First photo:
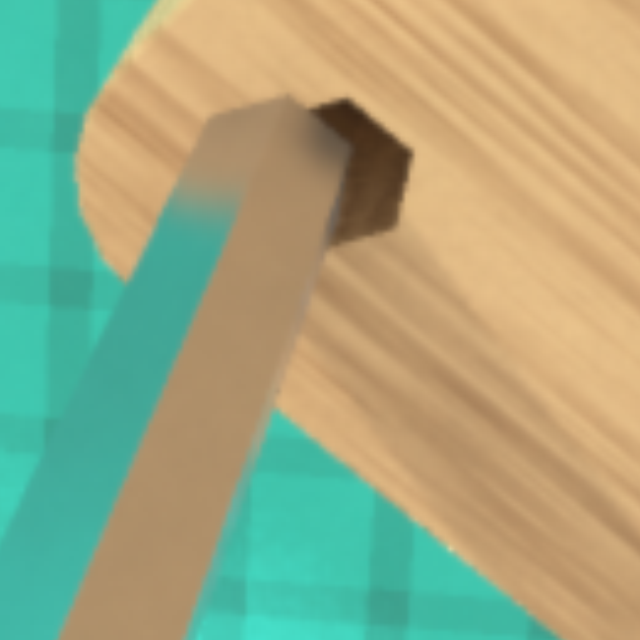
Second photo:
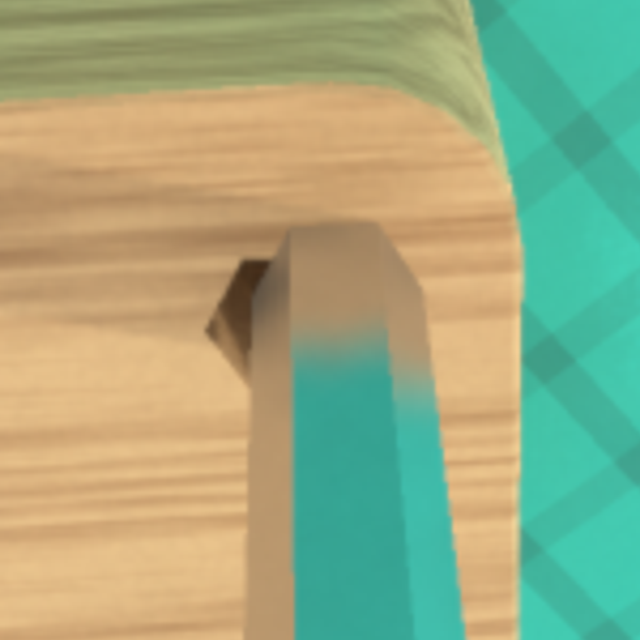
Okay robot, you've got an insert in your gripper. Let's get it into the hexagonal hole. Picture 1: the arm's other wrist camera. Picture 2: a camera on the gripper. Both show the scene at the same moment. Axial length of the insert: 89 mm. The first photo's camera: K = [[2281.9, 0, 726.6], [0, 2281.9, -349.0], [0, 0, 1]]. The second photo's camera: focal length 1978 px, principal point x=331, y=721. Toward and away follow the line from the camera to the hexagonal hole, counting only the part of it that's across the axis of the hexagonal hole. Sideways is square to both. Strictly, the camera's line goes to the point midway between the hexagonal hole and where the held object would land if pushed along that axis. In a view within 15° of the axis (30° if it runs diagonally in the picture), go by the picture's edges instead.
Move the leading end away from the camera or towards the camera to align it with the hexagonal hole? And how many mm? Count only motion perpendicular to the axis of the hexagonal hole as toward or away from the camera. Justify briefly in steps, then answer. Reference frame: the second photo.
The second photo: leading end at x=337, y=293, hexagonal hole at x=291, y=326
The first photo: leading end at x=272, y=169, hexagonal hole at x=331, y=174
Let g be the gap along the axis, d the offset away from the second photo's camera, and s the offset to the right in the second photo
s ≈ 2.8 mm
In the second photo it looks -1.8 mm out along the axis: 0.47 g + 0.88 d - 0.02 s = -1.8
In the first photo it looks 0.8 mm out along the axis: 0.47 g - 0.81 d - 0.36 s = 0.8
Solving: g = 0.2 mm, d = -2.1 mm
=> 2.1 mm away

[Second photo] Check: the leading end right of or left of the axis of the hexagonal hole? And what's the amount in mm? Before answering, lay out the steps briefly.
Leading end at x=337, y=293, hexagonal hole at x=291, y=326
Gap along the axis ≈ 0.2 mm
Pushed straight in, it lands at x=337, y=292
Its miss has a component of 47.2 px right
Scale that way ≈ 16.73 px/mm
Offset = 47.2 / 16.73 = 2.8 mm
=> 2.8 mm right
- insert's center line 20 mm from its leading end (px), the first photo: x=200, y=347
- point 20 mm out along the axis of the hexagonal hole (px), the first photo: x=268, y=350
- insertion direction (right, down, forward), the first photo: [0.00, -0.24, 0.97]
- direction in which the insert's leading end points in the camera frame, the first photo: [0.00, -0.24, 0.97]
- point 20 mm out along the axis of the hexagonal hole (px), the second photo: x=295, y=509
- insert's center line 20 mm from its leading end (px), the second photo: x=346, y=472
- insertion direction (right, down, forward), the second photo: [-0.03, -0.63, 0.77]
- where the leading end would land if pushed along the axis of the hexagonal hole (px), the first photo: x=273, y=167

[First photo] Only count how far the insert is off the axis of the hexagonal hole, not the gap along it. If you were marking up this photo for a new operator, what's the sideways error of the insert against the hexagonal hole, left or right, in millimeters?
Left, 3.4 mm

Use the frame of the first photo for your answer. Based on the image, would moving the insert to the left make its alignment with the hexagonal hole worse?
Yes
